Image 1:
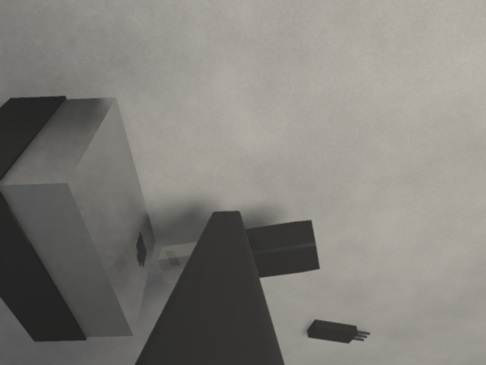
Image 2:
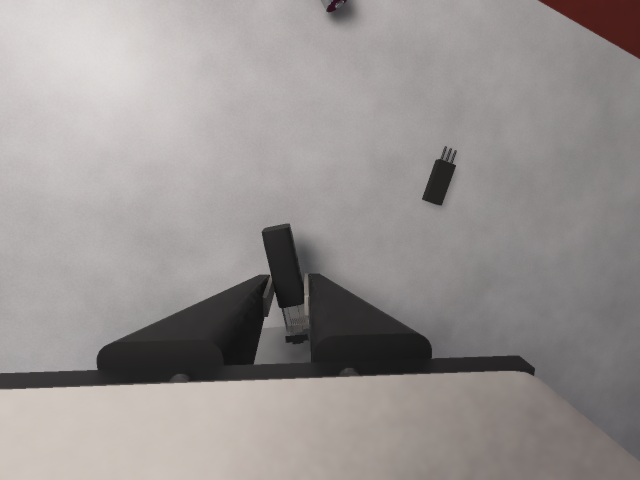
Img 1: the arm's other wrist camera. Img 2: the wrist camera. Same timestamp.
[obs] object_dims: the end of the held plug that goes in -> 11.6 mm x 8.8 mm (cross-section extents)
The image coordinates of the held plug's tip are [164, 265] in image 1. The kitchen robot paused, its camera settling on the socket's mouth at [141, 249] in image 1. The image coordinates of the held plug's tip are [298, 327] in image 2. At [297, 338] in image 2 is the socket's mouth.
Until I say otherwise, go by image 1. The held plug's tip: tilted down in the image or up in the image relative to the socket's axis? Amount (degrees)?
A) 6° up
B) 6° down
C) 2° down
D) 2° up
B

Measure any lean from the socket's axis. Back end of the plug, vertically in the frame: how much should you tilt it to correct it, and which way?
6°, down

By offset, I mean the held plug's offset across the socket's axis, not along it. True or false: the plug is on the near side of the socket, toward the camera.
True

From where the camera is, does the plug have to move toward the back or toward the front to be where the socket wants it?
back

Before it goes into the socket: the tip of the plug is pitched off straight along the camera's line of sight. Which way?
Away from the lens

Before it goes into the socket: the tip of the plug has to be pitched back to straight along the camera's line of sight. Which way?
Toward the lens

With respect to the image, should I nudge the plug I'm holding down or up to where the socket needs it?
up

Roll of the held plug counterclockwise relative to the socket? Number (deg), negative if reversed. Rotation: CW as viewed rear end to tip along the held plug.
-8

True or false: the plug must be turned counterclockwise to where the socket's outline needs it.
True

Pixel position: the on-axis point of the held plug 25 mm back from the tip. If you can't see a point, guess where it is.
[232, 255]

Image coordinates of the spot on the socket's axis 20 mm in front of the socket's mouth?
[194, 248]

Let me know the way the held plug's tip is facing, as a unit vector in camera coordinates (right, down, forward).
[-0.97, 0.17, 0.15]

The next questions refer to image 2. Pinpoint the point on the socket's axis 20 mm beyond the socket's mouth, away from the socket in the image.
[296, 303]

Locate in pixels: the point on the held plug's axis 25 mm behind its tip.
[288, 283]

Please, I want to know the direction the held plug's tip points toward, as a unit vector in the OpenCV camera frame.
[0.18, 0.96, 0.22]

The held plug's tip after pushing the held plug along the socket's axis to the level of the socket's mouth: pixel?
[298, 345]

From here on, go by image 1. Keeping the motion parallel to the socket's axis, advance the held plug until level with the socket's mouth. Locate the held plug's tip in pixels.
[137, 266]

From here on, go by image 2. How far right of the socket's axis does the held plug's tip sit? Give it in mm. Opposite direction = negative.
+1

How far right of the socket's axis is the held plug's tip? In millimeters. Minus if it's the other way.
+1

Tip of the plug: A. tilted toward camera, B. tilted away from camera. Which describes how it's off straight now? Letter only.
B

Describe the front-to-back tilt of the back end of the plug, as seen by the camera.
Leaning toward the camera
